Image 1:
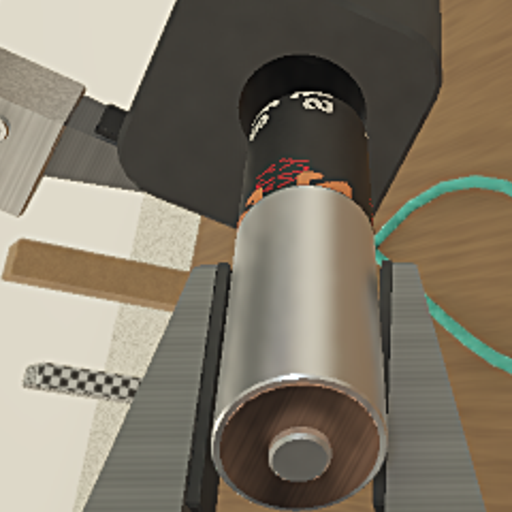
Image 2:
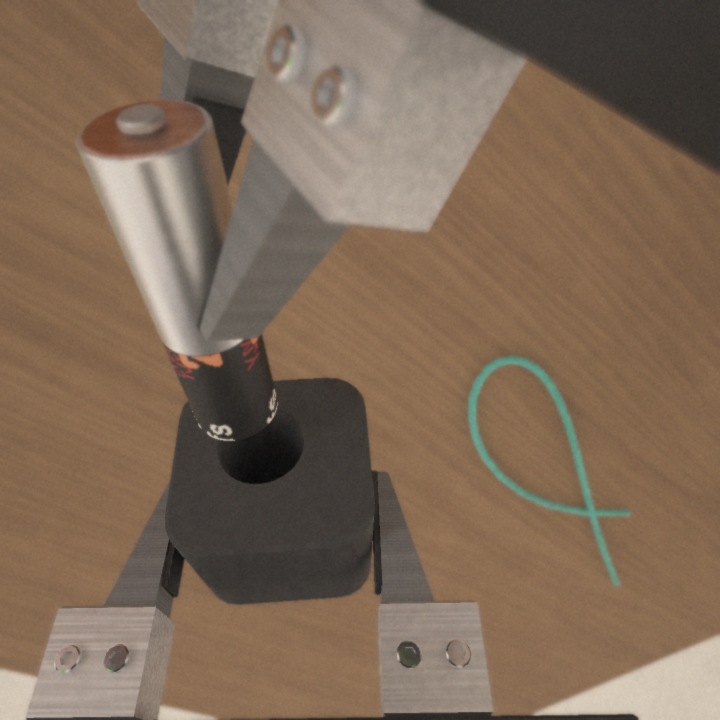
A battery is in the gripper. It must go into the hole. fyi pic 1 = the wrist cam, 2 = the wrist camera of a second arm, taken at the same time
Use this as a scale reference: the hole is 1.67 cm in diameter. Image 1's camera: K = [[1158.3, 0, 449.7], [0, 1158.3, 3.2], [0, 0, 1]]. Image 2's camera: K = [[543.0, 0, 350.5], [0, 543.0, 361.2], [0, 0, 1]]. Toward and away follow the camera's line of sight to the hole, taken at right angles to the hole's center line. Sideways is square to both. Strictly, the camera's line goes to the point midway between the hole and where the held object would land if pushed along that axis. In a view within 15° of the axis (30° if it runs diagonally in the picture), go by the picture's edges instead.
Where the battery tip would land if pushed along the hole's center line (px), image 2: (248, 439)
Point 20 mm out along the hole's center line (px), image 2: (242, 384)
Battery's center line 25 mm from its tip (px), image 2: (201, 301)
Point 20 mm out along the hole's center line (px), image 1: (284, 192)
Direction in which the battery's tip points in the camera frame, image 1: [-0.10, -0.38, 0.92]
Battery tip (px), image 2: (237, 407)
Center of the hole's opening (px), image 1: (302, 112)
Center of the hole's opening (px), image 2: (260, 443)
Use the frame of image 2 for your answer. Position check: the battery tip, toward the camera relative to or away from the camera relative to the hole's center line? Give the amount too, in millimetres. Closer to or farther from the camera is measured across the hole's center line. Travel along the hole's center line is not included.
Away, 1.7 mm
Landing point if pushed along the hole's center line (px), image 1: (317, 100)
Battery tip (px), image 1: (308, 143)
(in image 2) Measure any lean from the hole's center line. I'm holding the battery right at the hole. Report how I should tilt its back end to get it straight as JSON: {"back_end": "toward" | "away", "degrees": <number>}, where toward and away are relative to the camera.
{"back_end": "toward", "degrees": 5}
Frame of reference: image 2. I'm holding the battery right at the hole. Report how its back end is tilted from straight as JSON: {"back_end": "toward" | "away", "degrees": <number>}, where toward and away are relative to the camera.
{"back_end": "away", "degrees": 5}
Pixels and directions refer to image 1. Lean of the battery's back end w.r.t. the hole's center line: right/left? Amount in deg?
Right, 5°
